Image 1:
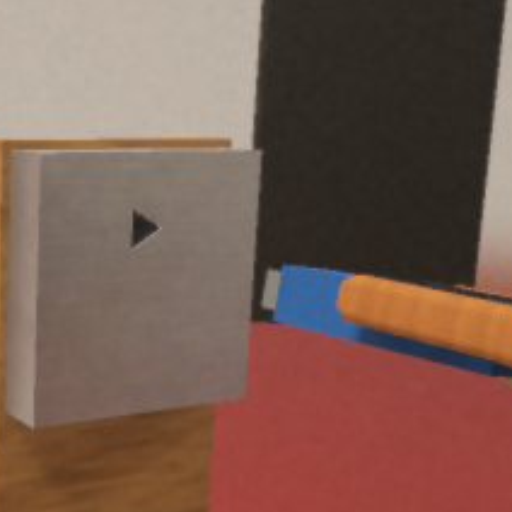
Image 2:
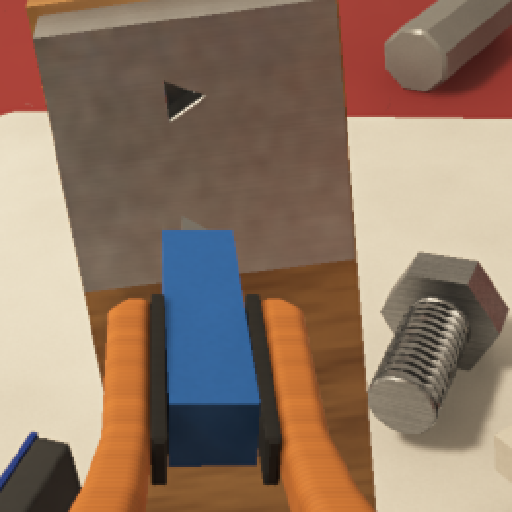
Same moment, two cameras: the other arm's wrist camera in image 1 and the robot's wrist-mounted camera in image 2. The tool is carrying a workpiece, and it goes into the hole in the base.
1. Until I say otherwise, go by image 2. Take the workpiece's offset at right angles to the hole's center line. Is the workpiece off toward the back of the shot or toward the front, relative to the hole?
Toward the back

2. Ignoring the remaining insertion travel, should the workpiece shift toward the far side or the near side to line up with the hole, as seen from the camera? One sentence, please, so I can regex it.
It should shift toward the near side.

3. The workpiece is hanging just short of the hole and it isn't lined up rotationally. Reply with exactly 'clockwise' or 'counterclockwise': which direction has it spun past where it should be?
clockwise
